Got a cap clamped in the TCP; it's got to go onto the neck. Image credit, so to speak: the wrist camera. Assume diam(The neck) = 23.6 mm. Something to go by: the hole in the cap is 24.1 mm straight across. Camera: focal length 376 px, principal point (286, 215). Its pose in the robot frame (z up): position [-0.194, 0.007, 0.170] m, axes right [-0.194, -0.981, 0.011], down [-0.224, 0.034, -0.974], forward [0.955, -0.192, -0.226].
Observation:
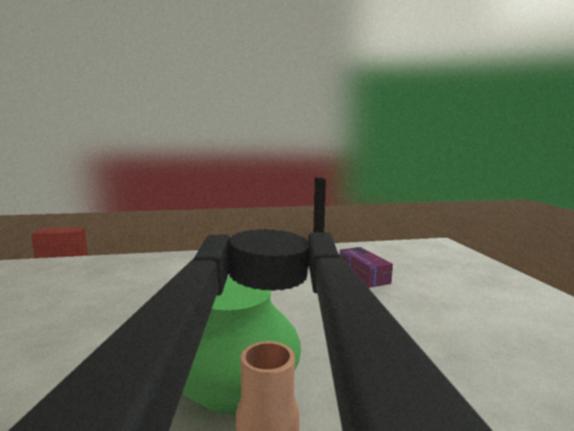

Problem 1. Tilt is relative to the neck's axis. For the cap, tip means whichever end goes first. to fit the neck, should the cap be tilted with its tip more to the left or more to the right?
right
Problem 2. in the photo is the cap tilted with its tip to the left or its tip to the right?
left
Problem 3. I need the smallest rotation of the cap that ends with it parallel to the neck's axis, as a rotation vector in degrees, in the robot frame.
[-3, 2, 0]
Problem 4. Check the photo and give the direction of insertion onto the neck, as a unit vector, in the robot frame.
[0.00, 0.00, -1.00]
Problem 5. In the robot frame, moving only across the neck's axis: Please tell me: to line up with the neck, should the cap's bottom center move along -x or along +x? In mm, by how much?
14.4 mm +x
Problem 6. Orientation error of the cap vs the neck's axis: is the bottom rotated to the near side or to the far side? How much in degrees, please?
2 degrees to the far side
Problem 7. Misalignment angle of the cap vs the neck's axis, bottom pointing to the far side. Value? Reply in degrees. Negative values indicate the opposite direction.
2
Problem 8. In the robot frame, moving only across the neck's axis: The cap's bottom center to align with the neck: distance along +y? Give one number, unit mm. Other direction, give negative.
-1.9
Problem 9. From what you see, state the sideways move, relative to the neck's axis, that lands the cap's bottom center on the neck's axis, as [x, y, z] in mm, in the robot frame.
[14.4, -1.9, 0.0]
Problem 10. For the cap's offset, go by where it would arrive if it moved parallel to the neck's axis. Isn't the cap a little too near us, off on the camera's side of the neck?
Yes
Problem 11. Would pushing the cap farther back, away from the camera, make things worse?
No
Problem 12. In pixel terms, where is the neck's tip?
(267, 355)
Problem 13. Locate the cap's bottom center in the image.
(268, 272)
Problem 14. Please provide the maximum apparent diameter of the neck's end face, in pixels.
52
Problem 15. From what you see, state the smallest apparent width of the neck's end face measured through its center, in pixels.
31
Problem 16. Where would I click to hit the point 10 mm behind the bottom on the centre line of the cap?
(269, 247)
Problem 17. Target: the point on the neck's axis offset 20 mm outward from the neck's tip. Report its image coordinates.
(267, 313)
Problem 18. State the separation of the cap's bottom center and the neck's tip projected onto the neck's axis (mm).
44.0
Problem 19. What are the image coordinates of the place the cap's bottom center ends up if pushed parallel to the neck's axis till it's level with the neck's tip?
(268, 377)
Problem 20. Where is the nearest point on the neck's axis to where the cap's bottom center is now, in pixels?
(267, 259)
